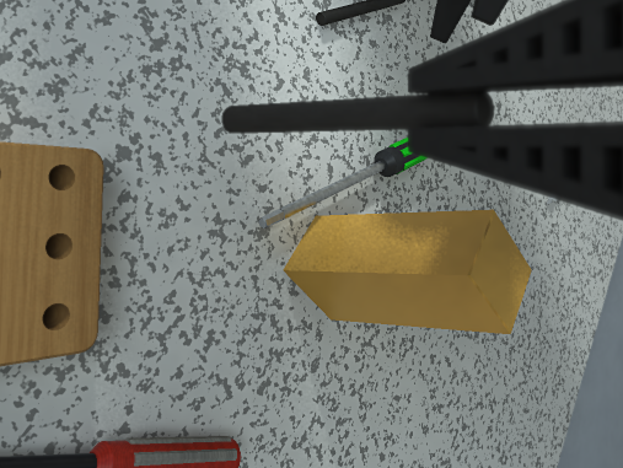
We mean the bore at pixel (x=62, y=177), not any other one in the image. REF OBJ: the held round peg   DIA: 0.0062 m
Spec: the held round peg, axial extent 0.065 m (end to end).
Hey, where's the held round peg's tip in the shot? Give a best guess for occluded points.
[232, 119]
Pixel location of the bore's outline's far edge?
[75, 175]
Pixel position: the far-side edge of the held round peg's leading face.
[243, 118]
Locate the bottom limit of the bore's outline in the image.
[64, 190]
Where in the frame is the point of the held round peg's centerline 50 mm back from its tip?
[412, 112]
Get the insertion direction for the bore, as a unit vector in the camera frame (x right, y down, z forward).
[-0.83, 0.08, 0.55]
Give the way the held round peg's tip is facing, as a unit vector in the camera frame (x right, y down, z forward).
[-0.83, 0.00, 0.56]
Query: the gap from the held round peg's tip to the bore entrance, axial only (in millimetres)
72.4 mm
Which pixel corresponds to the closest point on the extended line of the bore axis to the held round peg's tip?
[231, 159]
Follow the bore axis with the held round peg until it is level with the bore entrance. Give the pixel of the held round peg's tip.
[63, 146]
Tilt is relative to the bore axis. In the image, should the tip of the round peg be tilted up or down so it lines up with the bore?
down
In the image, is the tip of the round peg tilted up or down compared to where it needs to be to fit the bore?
up
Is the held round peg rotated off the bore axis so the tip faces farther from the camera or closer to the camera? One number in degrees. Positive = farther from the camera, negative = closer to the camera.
1
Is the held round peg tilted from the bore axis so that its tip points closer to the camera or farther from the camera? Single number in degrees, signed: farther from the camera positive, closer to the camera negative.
1
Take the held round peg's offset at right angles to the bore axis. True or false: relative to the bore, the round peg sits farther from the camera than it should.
True
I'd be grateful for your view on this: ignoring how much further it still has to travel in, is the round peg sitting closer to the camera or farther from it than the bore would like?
farther
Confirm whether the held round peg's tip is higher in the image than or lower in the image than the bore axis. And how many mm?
Higher, 8.6 mm
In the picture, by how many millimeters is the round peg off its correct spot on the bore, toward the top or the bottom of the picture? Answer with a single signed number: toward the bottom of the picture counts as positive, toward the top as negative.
-8.6 mm
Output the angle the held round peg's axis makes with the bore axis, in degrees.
4°
